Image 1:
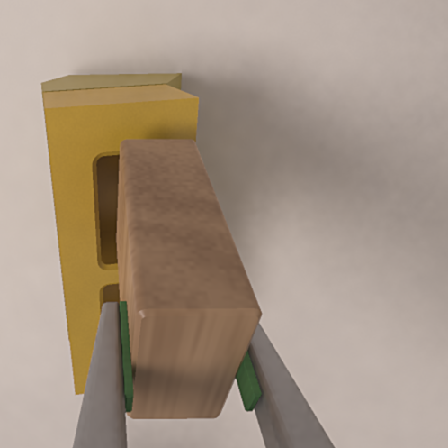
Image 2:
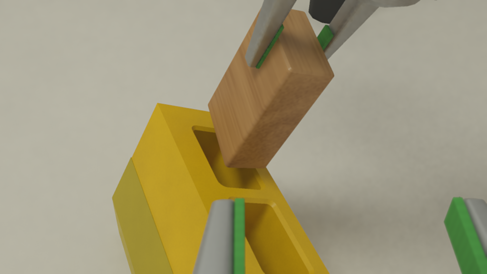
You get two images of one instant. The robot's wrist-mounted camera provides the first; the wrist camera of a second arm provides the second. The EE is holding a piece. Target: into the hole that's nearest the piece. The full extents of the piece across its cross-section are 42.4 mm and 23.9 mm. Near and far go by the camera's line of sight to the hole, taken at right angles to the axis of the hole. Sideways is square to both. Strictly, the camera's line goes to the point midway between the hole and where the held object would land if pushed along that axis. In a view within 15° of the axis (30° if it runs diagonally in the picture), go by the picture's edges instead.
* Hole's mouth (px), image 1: [133, 213]
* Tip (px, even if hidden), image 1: [152, 194]
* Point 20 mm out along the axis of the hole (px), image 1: [145, 236]
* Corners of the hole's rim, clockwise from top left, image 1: [96, 157], [168, 151], [164, 260], [102, 267]
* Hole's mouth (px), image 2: [227, 156]
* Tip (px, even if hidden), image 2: [235, 136]
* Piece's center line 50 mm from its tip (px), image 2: [277, 70]
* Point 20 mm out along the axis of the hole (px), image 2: [245, 126]
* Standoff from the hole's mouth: 7.0 mm
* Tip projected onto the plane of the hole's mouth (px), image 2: [229, 145]
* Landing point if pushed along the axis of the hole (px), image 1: [147, 188]
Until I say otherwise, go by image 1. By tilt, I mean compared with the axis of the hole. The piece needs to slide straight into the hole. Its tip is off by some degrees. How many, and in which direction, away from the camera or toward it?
8 degrees, toward the camera.
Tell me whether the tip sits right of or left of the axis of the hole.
Right
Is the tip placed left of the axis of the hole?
No
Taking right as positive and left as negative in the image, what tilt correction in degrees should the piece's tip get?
-13°
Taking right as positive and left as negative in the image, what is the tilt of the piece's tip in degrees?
13°
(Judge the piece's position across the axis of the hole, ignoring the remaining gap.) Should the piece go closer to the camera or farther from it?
Farther
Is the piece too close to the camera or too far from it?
Too close
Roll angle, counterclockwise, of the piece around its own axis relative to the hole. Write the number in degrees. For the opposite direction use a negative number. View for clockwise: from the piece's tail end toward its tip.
-2
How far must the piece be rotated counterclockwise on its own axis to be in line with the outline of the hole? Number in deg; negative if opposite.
+2
